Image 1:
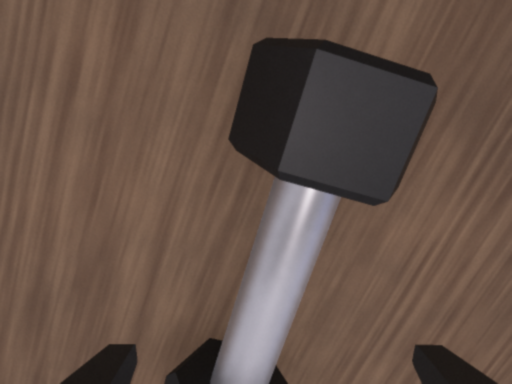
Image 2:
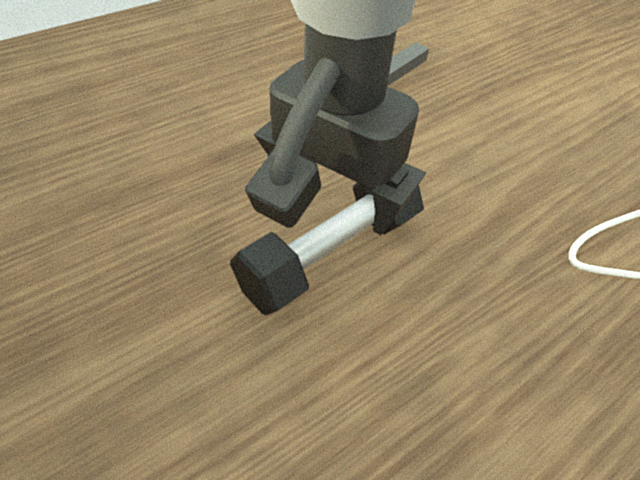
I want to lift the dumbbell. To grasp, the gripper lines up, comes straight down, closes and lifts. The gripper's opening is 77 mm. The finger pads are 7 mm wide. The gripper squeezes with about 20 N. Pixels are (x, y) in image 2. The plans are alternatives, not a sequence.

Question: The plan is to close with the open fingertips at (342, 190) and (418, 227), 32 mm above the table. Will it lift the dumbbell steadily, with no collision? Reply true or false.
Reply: false

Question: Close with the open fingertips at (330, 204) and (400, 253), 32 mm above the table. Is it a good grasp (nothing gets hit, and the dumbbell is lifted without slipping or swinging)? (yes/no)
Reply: no

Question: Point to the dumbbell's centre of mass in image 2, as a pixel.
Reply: (332, 233)
